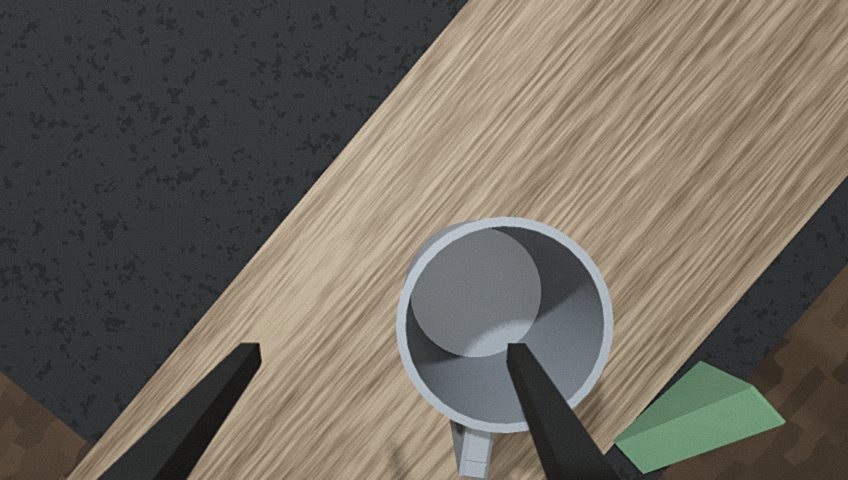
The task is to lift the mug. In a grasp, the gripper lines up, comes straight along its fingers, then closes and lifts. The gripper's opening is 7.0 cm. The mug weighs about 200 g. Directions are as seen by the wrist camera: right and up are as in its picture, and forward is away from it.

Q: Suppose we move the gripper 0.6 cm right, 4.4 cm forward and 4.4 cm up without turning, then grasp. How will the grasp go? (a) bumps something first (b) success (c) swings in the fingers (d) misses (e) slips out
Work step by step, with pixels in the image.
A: Open fingertips: [321, 209] and [497, 210]
Their height above the table: 6.7 cm
Way in: a finger hits the mug at [502, 225].
Answer: a

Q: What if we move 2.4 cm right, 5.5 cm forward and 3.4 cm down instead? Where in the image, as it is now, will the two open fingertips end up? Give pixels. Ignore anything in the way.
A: [372, 392] and [534, 392]

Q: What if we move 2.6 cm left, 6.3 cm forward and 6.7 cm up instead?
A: [262, 161] and [418, 163]

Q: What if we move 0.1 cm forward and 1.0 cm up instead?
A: [262, 315] and [506, 315]

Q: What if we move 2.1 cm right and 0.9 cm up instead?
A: [334, 321] and [580, 321]

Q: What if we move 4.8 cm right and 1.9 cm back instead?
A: [430, 376] and [728, 376]

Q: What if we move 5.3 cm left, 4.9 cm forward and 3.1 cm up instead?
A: [183, 241] and [353, 241]

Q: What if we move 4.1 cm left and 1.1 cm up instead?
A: [114, 313] and [361, 313]
